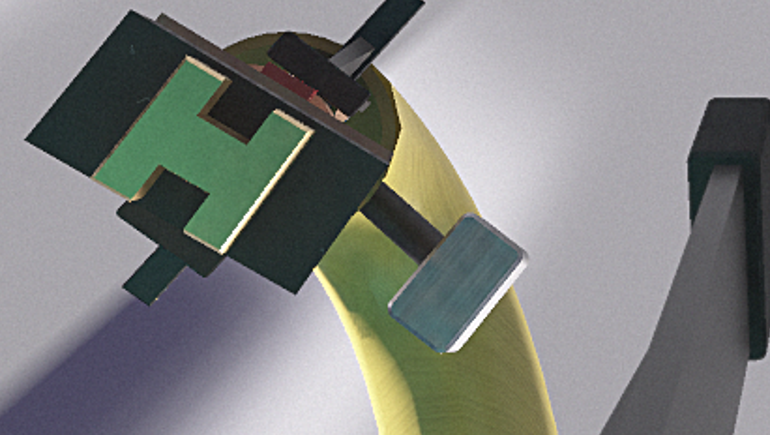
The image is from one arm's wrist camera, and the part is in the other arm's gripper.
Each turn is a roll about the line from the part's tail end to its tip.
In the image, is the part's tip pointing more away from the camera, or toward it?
Toward
